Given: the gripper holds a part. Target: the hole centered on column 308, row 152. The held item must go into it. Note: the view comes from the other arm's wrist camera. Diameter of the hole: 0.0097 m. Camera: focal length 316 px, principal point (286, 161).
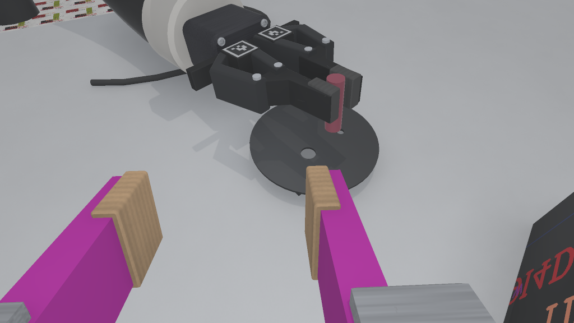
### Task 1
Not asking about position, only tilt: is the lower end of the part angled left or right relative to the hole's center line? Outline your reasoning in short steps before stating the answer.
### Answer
Lower end at (332, 127)
30 mm back along its center line: (335, 81)
If it were straight, that would be at (339, 84)
The difference has a component of 4.4 px left
At about 1.99 px/mm, that's 4.4 / 1.99 = 2.2 mm
Its back end leans asin(2.2 / 30) = 4° that way, so its lower end points right
Answer: Right
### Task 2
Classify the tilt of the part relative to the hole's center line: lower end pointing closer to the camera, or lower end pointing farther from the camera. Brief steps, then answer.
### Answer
If it were straight, the part would be seen about 46° from end-on
It's seen about 51° from end-on
Its back end leans 51 - 46 = 5° farther from the camera, so its lower end points closer to the camera
Answer: Closer
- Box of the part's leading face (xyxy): [324, 122, 341, 132]
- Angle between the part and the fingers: 90°
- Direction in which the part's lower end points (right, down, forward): [0.06, 0.70, 0.71]
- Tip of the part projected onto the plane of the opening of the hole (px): (328, 153)
